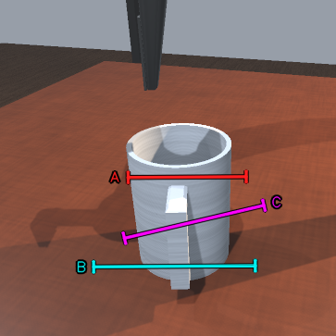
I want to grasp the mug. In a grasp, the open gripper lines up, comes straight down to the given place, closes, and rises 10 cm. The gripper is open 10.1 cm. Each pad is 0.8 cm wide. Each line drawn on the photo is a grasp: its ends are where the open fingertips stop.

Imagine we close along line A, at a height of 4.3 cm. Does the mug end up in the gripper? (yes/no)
no
